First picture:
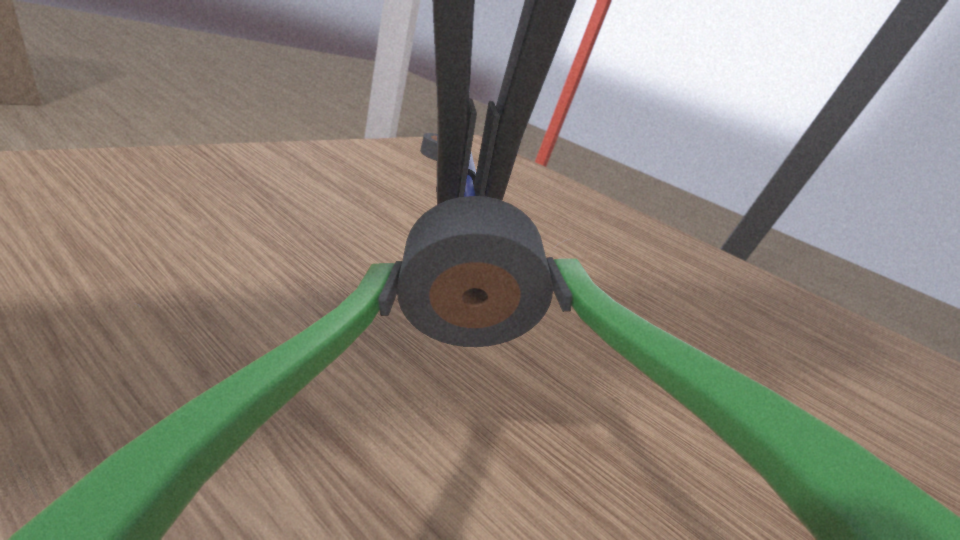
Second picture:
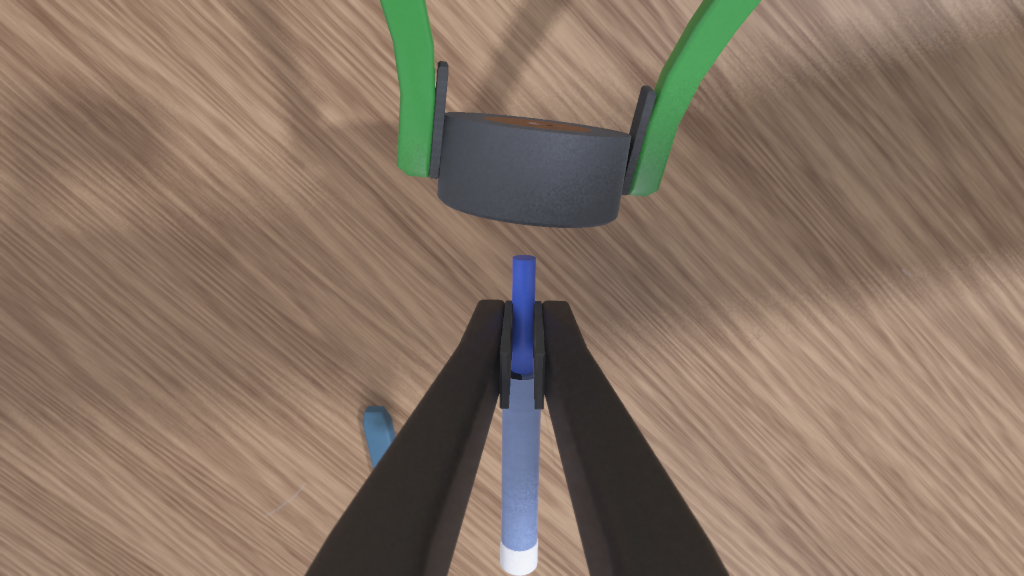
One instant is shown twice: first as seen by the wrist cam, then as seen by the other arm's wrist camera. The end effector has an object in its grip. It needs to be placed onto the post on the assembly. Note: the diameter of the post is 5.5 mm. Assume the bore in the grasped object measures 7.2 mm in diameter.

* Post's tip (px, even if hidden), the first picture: (473, 224)
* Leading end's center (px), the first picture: (473, 255)
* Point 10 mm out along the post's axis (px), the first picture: (476, 242)
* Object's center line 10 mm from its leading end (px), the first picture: (474, 276)
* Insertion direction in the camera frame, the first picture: [-0.10, -0.67, 0.74]
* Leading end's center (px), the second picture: (527, 206)
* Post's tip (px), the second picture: (524, 257)
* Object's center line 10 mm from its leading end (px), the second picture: (532, 163)
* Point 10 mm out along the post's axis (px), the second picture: (525, 215)
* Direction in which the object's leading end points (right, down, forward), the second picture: [-0.11, 0.94, 0.31]
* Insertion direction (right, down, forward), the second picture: [-0.01, 0.95, 0.30]
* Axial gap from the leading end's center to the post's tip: 11.5 mm
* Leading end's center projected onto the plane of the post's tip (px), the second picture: (526, 253)
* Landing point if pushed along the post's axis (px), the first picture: (470, 233)

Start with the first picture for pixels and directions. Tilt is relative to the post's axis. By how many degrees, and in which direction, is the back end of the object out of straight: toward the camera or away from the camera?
2°, toward the camera

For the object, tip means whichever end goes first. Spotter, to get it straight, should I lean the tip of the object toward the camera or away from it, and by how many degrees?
Toward the camera, 2°

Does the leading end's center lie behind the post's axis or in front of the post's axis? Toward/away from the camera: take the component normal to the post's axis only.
Behind

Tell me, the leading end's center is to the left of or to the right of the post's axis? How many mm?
Left, 1.6 mm

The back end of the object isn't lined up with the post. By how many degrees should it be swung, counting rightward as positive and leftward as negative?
+5°

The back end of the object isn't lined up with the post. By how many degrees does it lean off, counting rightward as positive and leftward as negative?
-5°
